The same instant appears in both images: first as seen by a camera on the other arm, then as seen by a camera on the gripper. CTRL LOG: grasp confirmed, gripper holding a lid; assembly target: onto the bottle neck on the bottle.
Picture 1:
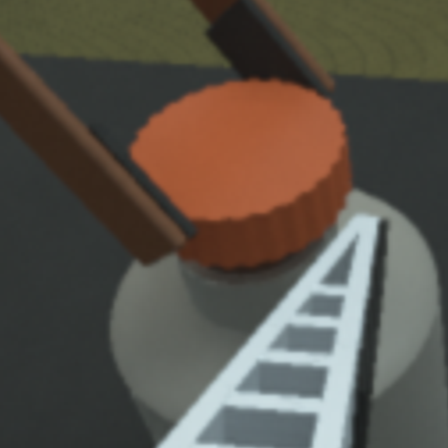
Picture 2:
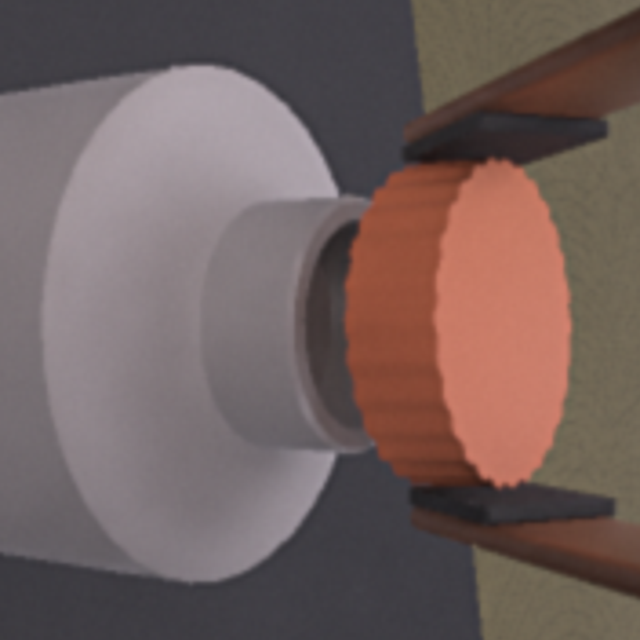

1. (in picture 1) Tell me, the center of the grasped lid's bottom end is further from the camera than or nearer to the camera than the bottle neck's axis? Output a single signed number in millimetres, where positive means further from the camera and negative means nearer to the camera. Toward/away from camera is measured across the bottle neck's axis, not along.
-0.8

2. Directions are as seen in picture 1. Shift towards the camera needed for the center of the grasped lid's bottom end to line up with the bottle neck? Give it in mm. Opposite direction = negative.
-0.8

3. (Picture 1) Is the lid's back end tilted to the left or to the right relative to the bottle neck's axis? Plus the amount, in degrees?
Right, 1 degree

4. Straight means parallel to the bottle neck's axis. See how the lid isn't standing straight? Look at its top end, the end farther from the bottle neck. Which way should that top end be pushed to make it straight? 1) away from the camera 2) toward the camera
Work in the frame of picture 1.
2

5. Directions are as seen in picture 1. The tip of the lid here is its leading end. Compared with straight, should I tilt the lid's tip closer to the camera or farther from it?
Farther from the camera.
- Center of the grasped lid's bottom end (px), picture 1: (247, 191)
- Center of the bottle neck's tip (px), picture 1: (251, 223)
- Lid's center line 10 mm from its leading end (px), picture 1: (236, 150)
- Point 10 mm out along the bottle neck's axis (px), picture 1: (241, 185)
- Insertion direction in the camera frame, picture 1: [0.14, 0.66, 0.74]
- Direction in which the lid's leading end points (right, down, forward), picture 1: [0.12, 0.69, 0.72]
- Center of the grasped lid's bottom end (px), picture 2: (427, 325)
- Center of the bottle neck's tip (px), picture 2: (361, 324)
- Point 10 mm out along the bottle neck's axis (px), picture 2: (432, 325)
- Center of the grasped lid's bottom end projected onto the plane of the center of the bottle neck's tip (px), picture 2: (366, 324)
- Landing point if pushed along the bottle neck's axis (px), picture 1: (256, 224)
